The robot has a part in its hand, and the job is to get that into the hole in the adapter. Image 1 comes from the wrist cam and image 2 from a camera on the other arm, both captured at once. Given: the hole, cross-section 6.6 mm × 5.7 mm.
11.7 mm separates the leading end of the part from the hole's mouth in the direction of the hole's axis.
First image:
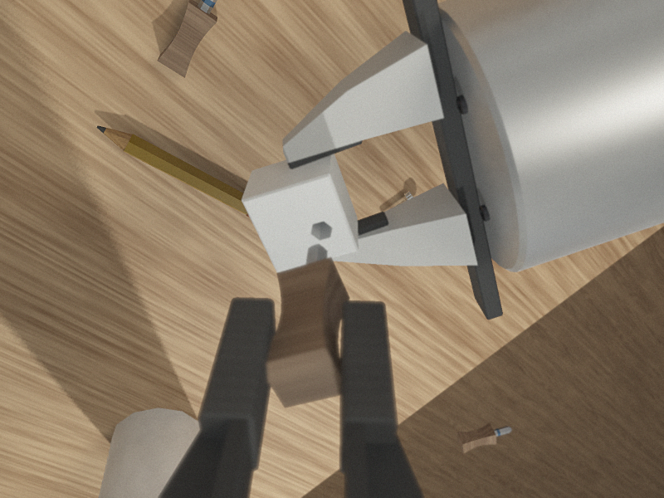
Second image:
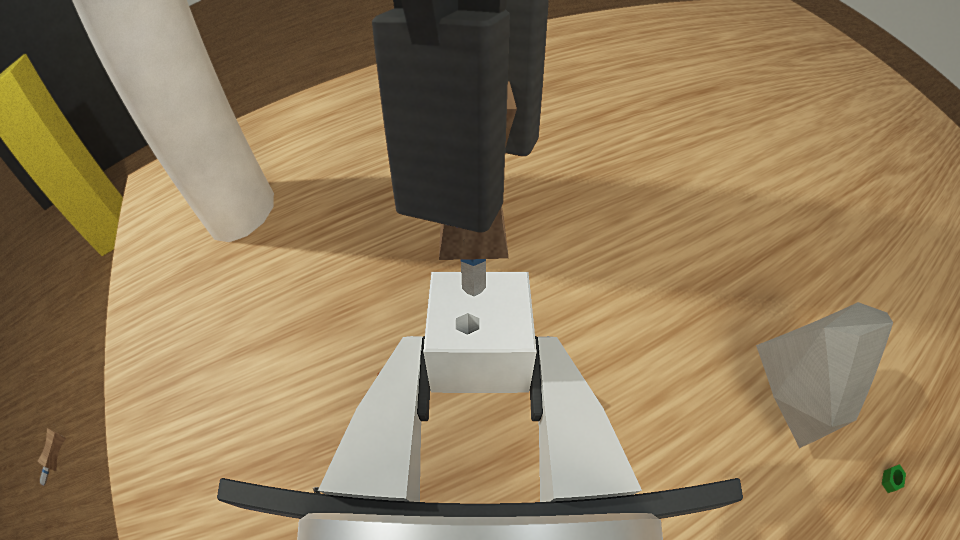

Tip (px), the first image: (317, 249)
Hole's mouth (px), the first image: (321, 230)
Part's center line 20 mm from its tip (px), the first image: (312, 296)
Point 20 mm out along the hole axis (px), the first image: (318, 272)
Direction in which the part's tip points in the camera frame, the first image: [0.03, -0.55, 0.83]
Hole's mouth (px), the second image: (467, 323)
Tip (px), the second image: (473, 290)
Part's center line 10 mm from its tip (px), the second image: (473, 257)
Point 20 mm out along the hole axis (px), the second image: (465, 263)
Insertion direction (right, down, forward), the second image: [0.00, 0.71, 0.71]
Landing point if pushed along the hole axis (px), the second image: (474, 323)
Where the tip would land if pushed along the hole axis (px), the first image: (319, 226)
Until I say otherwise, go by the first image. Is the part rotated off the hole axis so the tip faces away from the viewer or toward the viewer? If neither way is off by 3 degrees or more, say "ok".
ok
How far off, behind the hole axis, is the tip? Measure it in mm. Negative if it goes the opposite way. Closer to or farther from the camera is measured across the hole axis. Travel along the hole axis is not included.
-1
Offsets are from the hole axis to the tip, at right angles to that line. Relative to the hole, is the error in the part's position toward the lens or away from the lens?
Toward the lens
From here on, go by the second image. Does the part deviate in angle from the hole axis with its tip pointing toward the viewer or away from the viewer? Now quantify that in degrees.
0.7 degrees toward
